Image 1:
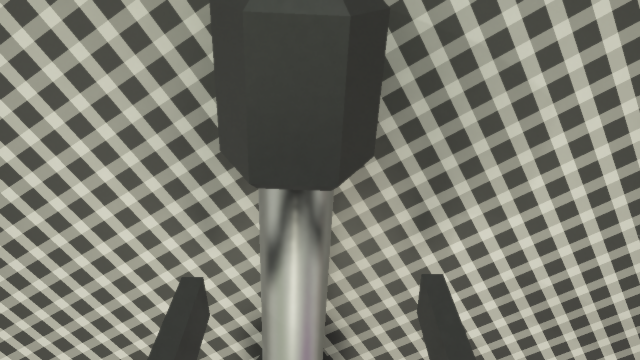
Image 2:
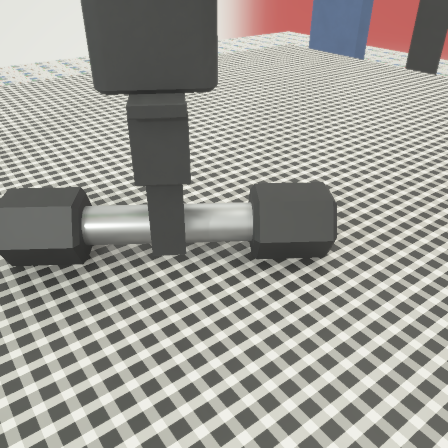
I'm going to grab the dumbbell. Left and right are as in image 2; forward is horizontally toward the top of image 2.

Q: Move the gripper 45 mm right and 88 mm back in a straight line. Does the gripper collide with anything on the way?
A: Yes
